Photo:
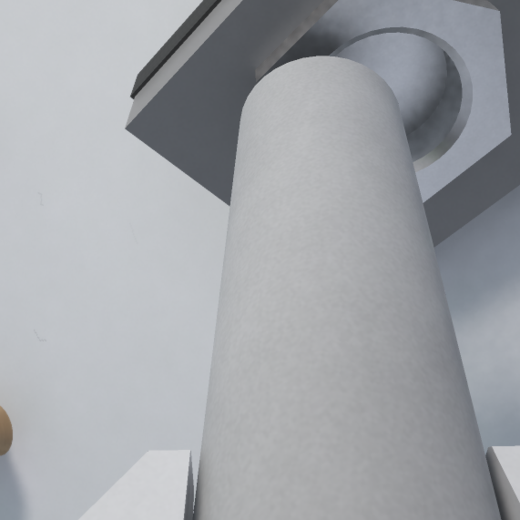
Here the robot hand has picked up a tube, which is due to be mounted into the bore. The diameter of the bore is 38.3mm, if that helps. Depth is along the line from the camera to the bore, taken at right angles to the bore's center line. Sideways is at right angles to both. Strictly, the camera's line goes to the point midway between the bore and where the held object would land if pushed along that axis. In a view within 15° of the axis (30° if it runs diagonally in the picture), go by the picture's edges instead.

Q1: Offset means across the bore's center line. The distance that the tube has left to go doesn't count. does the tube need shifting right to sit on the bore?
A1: yes
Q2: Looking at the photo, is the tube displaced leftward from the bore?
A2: Yes
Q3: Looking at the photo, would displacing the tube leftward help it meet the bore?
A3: No
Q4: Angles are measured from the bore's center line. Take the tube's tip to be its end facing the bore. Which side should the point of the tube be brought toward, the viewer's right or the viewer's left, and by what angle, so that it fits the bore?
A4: The viewer's left, 6°
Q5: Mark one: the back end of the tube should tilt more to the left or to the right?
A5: right
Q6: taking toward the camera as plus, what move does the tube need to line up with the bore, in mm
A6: -7.8 mm
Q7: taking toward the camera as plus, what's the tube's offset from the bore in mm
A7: +7.8 mm
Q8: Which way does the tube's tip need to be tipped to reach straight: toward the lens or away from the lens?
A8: Away from the lens, by 4°.
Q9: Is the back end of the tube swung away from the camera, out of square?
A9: Yes
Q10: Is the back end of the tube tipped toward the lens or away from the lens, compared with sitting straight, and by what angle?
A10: Away from the lens, 4°
